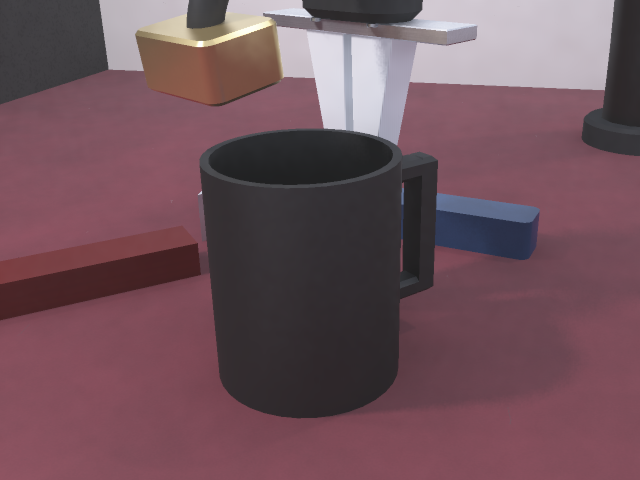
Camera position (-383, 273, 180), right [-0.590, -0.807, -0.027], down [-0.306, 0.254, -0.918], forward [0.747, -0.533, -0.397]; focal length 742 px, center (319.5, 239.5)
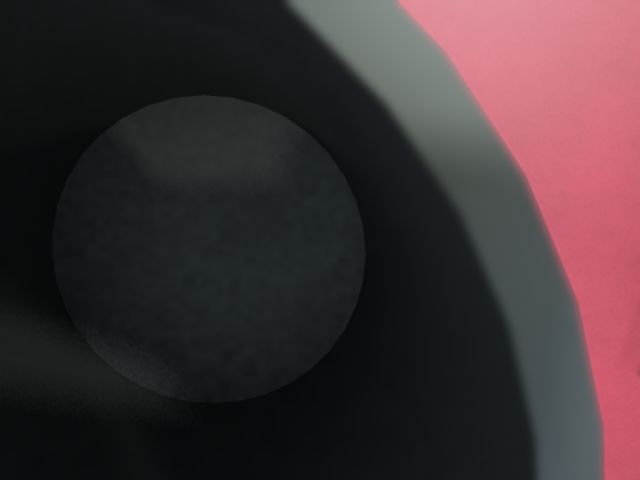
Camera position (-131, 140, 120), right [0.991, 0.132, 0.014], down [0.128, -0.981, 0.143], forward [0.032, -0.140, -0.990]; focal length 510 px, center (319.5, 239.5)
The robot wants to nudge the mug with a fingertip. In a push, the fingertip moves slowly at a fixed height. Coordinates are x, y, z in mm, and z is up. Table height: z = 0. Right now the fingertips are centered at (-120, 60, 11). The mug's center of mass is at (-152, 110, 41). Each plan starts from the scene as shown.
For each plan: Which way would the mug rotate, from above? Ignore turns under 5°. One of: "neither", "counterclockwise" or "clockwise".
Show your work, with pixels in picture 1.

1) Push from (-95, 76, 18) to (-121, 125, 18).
Center of mass: (317, 275)
Path: (307, 258) to (252, 305)
Looking along the push, its line passes 35 mm right of the center of mass.
Pushing on the right turns it counterclockwise.
Answer: counterclockwise

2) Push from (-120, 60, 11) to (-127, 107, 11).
Center of mass: (317, 275)
Path: (361, 280) to (293, 313)
Looking along the push, its line passes 25 mm right of the center of mass.
Pushing on the right turns it counterclockwise.
Answer: counterclockwise
